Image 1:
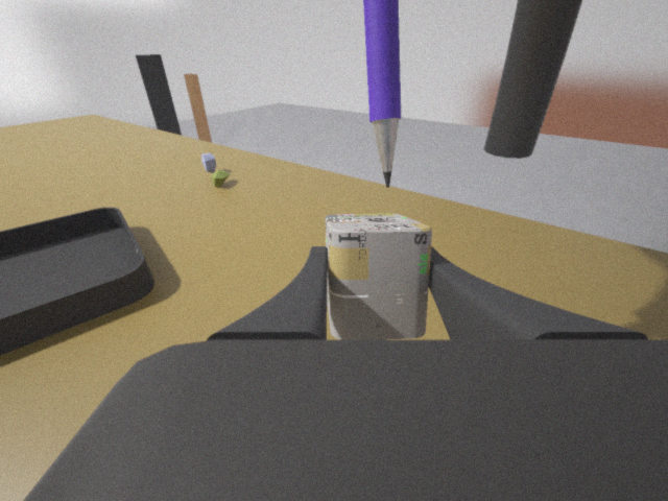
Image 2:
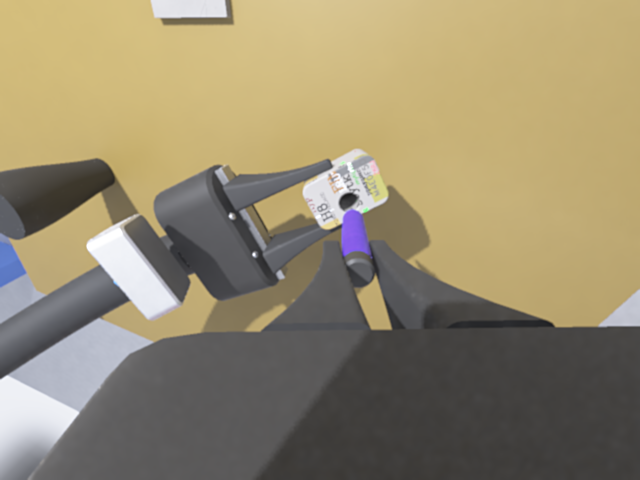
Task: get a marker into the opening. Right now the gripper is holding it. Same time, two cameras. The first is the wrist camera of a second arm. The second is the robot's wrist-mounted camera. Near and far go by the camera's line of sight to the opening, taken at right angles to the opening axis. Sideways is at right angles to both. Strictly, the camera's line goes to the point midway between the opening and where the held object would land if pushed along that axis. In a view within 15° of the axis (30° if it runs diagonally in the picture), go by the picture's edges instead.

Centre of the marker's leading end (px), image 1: (387, 187)
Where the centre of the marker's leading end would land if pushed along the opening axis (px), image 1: (386, 220)
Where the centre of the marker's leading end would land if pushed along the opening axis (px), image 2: (349, 203)
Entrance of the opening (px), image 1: (386, 220)
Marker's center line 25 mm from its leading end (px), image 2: (352, 219)
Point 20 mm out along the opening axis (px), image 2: (353, 211)
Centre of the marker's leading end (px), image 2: (351, 208)
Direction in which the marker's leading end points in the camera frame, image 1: [0.09, 0.95, 0.29]
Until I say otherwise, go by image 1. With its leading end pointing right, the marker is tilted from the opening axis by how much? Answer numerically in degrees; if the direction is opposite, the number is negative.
4
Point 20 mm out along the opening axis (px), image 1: (388, 168)
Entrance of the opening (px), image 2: (349, 203)
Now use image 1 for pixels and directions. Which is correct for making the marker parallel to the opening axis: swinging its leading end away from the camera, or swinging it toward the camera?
Toward
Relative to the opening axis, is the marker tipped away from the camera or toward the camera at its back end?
Toward
